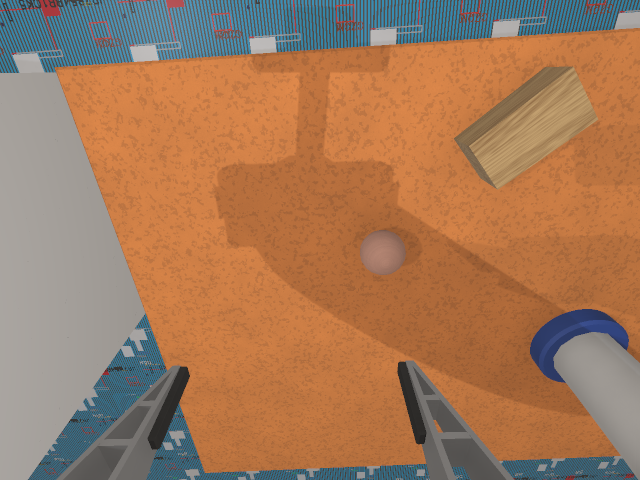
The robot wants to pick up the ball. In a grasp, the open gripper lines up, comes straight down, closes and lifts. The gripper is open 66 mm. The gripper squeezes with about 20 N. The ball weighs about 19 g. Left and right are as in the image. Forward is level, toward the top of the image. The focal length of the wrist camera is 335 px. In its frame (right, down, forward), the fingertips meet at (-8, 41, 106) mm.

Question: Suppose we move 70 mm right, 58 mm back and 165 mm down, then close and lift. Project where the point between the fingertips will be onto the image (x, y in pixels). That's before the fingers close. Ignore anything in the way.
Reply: (392, 261)

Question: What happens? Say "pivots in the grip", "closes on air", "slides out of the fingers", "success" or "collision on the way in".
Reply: slides out of the fingers

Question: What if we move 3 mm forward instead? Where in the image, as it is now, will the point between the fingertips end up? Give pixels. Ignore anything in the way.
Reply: (292, 360)

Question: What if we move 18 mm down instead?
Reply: (296, 329)

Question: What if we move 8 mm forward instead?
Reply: (292, 350)

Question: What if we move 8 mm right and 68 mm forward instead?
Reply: (315, 150)

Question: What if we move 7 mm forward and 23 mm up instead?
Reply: (285, 422)

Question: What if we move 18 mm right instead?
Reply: (348, 368)

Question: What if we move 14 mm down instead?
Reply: (295, 336)

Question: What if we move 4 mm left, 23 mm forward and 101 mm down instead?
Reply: (295, 193)
